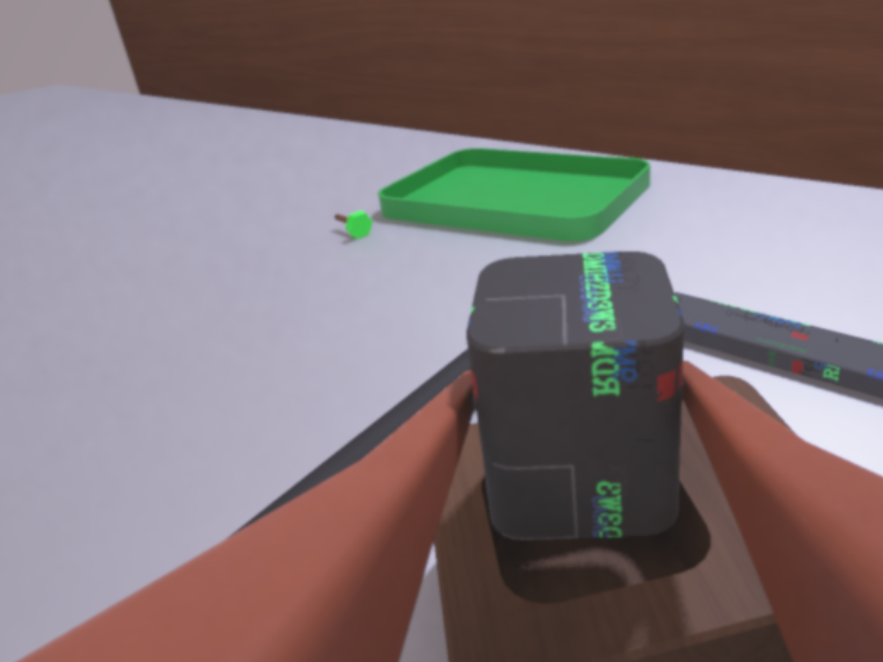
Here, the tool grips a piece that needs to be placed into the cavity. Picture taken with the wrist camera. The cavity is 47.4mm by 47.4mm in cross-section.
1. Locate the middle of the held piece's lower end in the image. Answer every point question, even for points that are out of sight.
(581, 473)
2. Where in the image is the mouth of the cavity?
(589, 507)
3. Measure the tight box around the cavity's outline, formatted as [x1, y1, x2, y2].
[475, 427, 728, 615]
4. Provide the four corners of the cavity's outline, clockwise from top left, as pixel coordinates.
(475, 463), (648, 427), (728, 561), (509, 615)
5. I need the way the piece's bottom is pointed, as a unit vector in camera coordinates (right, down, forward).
[0.07, 0.88, 0.47]
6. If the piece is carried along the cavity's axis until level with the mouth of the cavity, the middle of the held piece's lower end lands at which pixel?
(582, 491)
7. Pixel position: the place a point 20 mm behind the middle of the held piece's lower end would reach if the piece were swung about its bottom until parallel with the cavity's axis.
(578, 404)
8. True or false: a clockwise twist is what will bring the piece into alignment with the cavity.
False
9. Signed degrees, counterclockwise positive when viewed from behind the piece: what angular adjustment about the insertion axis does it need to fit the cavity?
+14
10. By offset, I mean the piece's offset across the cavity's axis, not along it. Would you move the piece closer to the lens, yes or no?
Yes
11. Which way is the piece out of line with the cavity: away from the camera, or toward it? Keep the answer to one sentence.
It is out of line away from the camera.
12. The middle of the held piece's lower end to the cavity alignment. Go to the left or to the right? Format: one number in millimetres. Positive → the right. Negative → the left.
1.3
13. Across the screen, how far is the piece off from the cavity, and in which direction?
1.3 mm to the left
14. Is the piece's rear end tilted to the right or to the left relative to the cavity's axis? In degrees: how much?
0°
